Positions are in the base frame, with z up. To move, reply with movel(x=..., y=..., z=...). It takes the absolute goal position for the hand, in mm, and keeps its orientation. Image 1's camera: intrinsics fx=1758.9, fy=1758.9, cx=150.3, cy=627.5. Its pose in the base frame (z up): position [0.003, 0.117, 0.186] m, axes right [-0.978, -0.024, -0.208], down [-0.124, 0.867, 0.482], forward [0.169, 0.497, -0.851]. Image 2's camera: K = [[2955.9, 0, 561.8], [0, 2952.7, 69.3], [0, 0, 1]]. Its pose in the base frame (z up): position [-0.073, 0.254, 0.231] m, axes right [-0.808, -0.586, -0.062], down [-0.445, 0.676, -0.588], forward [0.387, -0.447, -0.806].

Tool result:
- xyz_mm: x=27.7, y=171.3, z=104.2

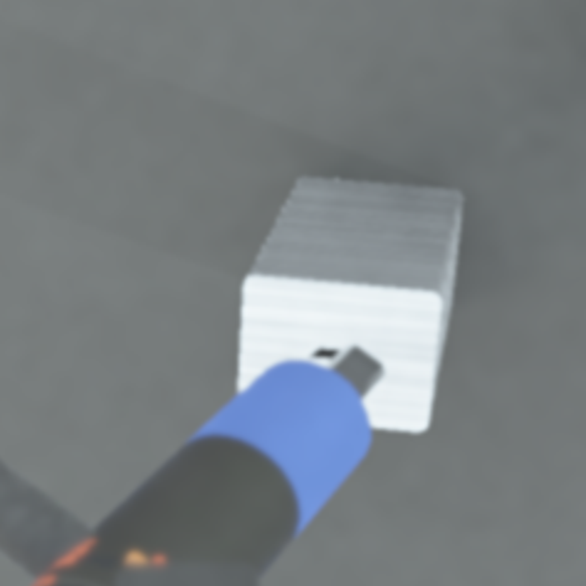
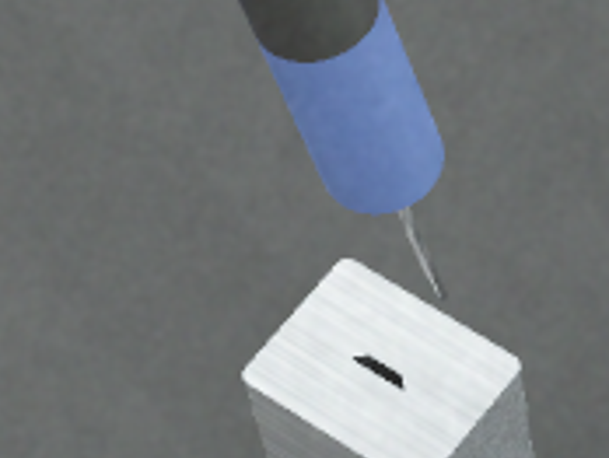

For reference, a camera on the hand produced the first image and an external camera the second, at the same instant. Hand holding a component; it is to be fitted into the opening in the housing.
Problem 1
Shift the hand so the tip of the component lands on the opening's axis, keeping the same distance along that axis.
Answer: movel(x=31.3, y=175.3, z=104.2)
